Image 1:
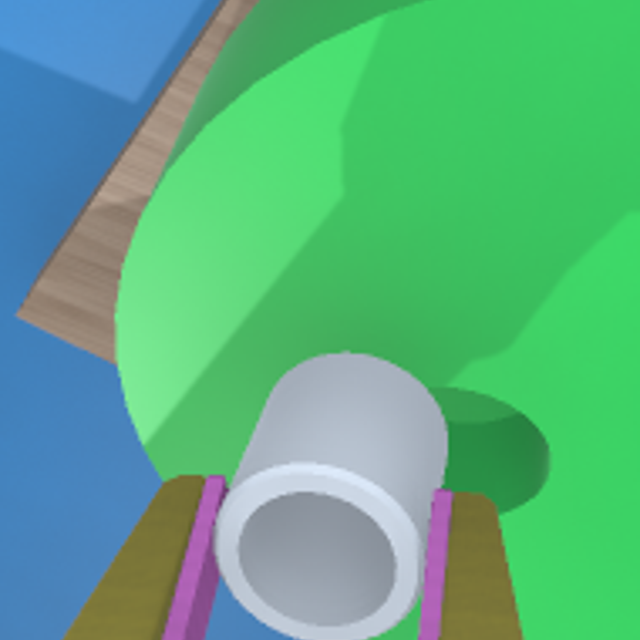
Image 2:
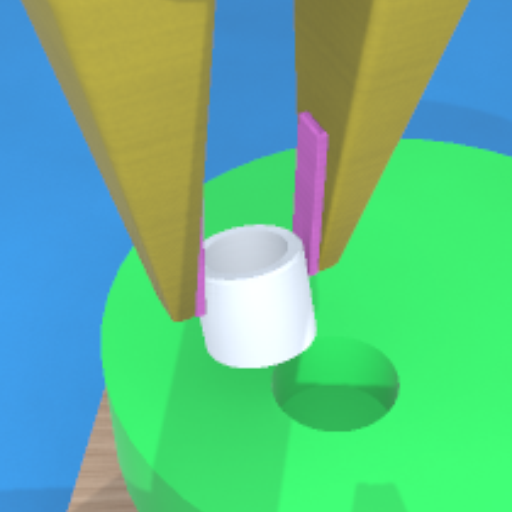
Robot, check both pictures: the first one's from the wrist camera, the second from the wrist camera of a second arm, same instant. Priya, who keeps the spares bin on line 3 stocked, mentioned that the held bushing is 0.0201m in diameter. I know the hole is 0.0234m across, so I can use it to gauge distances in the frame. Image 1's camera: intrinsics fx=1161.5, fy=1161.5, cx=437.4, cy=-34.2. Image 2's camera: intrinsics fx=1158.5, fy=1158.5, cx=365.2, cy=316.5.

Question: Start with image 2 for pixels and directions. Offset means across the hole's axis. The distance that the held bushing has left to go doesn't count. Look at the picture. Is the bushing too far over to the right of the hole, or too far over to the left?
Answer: left
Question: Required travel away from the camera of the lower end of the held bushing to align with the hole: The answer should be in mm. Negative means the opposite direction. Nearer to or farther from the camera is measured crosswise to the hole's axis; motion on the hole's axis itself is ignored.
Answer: -5.3
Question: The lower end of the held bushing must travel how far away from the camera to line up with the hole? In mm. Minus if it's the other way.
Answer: -5.3
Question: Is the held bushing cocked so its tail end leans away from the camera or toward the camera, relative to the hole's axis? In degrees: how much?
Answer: Away, 12°
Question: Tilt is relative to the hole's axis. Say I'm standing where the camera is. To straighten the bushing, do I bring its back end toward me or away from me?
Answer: Toward
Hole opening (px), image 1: [449, 455]
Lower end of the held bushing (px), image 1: [354, 435]
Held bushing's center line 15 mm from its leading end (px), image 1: [323, 539]
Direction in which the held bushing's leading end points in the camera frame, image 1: [0.13, -0.27, 0.95]
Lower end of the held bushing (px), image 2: [261, 335]
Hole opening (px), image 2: [335, 382]
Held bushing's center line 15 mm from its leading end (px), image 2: [247, 264]
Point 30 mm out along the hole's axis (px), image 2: [340, 259]
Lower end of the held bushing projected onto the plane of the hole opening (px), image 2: [262, 360]
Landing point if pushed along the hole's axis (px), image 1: [364, 384]
